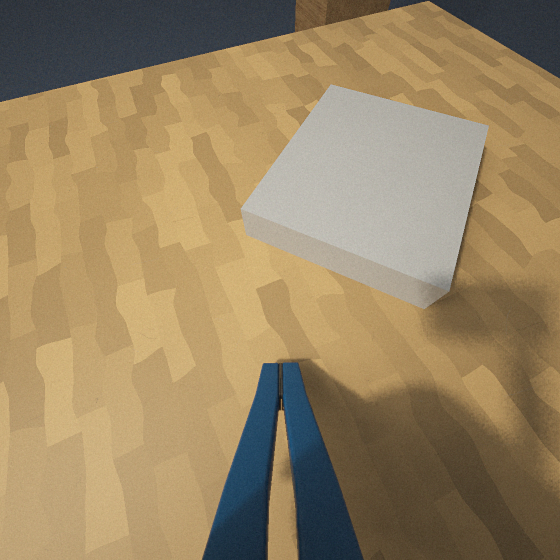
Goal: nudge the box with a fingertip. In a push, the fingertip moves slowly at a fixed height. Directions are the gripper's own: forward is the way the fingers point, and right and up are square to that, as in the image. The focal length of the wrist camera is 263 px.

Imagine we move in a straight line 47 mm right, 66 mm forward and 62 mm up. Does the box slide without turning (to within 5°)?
Yes.

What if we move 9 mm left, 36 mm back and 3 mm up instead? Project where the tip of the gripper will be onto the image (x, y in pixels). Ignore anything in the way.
(257, 428)
